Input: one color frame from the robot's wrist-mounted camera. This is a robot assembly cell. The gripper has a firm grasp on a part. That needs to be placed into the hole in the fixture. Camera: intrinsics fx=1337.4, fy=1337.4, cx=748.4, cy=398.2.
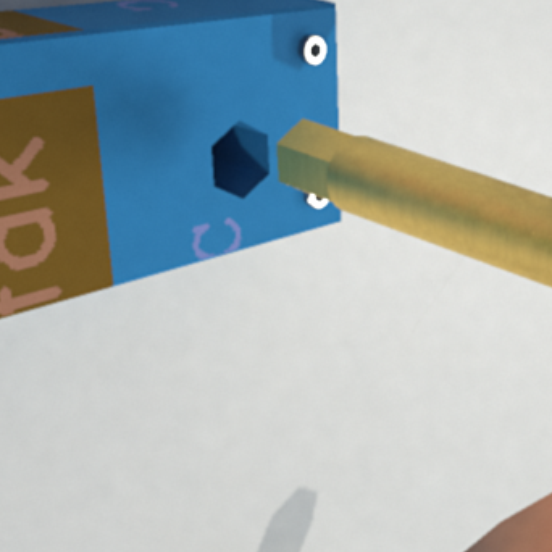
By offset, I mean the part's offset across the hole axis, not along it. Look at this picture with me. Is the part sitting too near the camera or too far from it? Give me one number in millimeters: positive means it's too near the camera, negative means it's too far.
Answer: +1.3 mm
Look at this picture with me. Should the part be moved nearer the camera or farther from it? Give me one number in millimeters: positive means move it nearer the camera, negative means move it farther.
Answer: -1.3 mm
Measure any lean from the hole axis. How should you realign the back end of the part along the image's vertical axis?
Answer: Tilt it up
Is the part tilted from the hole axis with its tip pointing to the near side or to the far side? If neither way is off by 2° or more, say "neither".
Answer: neither
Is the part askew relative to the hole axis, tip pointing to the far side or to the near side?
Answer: far side
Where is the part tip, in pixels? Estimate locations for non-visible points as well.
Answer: (301,154)
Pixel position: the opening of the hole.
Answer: (241,160)
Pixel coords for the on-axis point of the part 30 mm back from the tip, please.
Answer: (479,216)
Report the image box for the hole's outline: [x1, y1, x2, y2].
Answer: [211, 122, 269, 197]
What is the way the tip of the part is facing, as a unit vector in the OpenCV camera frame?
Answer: [-0.84, -0.32, 0.44]
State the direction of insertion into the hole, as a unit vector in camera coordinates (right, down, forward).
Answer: [-0.86, -0.29, 0.41]
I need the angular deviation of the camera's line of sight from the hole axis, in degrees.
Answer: 43°
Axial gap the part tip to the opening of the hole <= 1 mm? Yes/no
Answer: no
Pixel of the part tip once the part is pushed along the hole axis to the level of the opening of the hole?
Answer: (239,136)
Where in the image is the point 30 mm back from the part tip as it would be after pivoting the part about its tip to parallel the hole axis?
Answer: (485,210)
